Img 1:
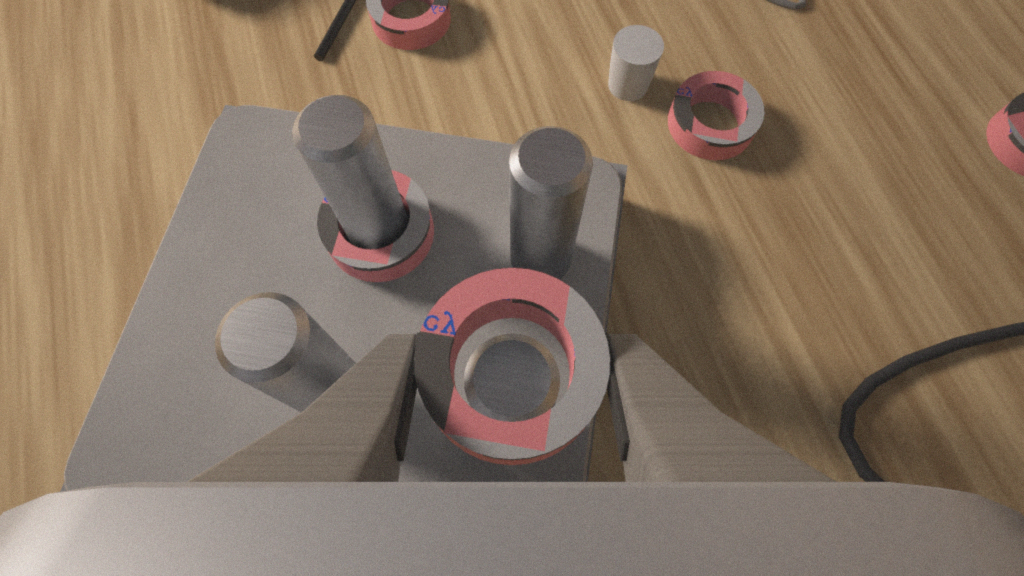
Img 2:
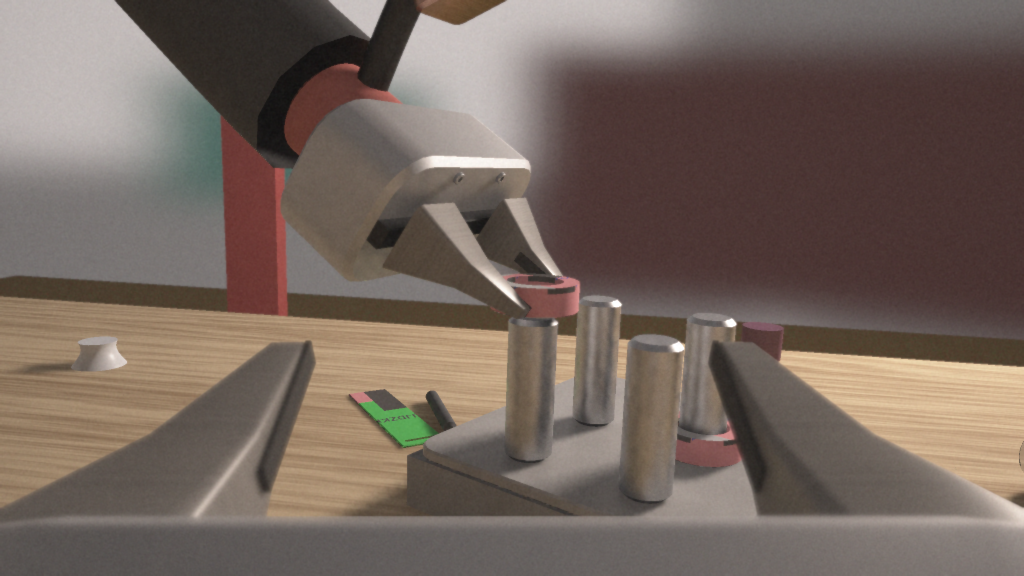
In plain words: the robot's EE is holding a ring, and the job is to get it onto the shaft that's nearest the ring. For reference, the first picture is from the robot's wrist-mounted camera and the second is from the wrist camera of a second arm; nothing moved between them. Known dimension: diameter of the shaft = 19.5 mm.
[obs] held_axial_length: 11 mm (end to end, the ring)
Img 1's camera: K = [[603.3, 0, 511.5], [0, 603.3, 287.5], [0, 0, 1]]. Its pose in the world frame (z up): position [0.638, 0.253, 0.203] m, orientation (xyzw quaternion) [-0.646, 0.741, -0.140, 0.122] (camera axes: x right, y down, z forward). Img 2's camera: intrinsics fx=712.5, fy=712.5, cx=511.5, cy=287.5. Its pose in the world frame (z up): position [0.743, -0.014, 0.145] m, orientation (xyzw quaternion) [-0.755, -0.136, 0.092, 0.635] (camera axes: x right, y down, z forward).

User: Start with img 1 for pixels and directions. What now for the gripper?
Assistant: It's lined up and straight, so slide it straight on.
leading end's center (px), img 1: (511, 372)
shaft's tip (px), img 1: (511, 377)
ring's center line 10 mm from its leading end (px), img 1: (512, 359)
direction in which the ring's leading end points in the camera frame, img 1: [0.00, 0.36, 0.93]
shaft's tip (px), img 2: (533, 316)
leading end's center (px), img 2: (534, 308)
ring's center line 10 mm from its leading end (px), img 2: (535, 283)
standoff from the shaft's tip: 0.3 cm
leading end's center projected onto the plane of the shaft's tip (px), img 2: (533, 316)
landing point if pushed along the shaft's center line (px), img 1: (511, 376)
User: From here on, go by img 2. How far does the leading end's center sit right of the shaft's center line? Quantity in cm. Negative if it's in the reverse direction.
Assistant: 0.0
